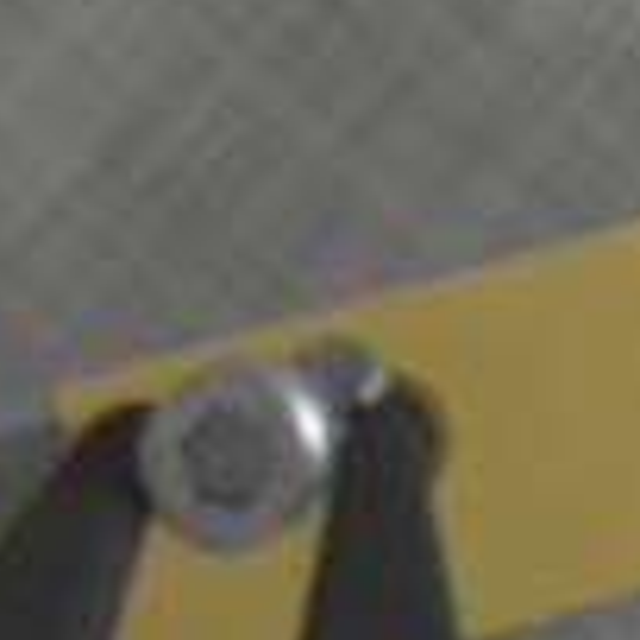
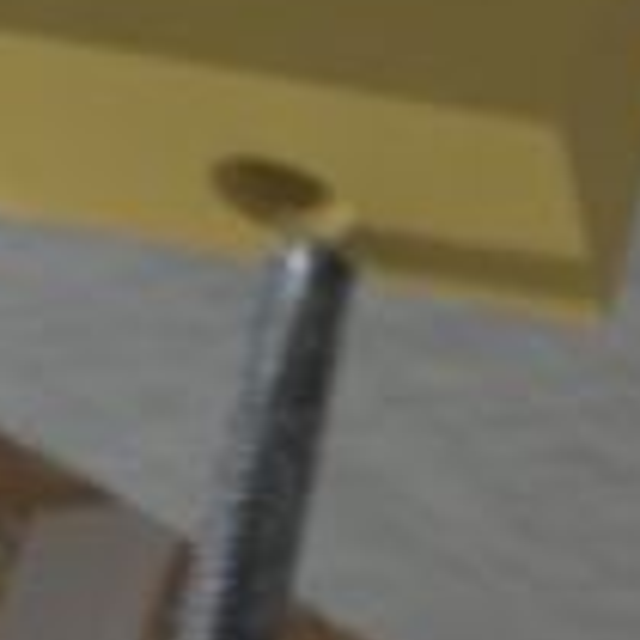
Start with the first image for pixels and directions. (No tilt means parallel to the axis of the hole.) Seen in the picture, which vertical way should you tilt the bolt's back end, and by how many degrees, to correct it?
Up, 9°
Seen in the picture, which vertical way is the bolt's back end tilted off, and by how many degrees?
Down, 9°
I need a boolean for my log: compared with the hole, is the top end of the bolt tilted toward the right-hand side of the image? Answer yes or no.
no
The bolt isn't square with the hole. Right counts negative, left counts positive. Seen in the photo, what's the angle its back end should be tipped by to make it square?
-7°
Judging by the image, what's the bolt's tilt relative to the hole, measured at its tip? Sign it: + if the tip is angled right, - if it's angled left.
7°
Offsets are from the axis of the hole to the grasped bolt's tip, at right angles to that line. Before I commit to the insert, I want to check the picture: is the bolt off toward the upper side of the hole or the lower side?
It's off toward the upper side in the picture.
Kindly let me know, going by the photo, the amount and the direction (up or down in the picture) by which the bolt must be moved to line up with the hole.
Down, 5.3 mm
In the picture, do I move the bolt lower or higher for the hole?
Move it lower in the picture.
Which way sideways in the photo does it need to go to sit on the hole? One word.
right
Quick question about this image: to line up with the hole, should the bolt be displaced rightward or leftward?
It should be displaced rightward.
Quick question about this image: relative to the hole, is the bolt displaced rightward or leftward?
It's displaced leftward.
